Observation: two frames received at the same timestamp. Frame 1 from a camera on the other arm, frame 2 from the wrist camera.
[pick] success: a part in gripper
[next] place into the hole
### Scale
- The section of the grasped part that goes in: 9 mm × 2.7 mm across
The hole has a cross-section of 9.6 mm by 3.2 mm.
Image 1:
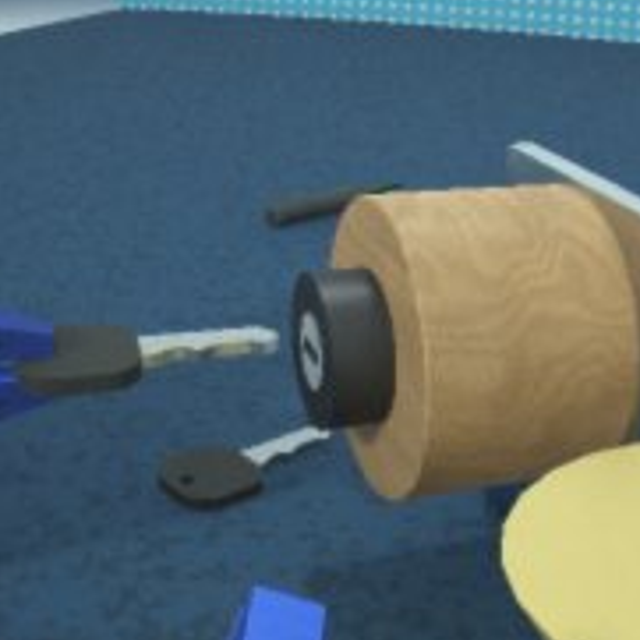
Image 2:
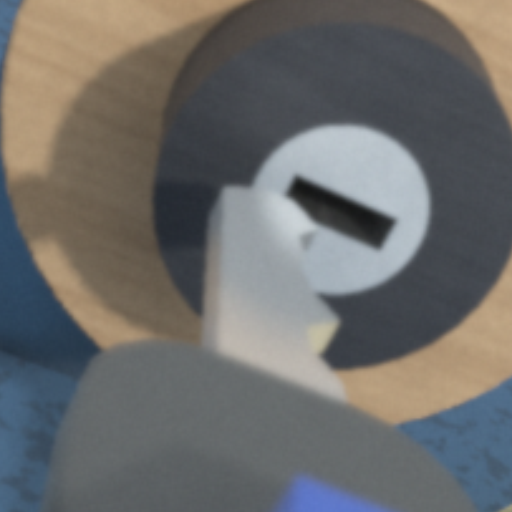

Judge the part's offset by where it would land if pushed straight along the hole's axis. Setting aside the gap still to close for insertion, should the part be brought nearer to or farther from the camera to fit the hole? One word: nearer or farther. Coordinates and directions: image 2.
farther
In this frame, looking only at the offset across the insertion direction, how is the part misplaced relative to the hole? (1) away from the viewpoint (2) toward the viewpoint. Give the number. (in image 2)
2
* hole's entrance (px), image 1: x=311, y=351
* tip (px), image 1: x=276, y=340
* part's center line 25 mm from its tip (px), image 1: x=150, y=351
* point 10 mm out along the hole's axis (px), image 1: x=260, y=356
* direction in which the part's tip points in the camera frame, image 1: [0.91, -0.06, 0.40]
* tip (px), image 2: x=270, y=209
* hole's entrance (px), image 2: x=338, y=213
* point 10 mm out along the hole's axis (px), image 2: x=346, y=270
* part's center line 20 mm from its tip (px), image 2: x=274, y=342
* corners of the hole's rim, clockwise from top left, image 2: x=295, y=173, x=398, y=219, x=380, y=251, x=278, y=207
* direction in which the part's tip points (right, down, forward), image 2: [-0.02, -0.62, 0.79]
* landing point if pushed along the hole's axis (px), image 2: x=269, y=180
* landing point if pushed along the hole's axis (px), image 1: x=302, y=337
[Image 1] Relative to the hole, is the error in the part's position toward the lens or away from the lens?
Away from the lens
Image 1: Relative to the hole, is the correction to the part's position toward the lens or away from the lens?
Toward the lens
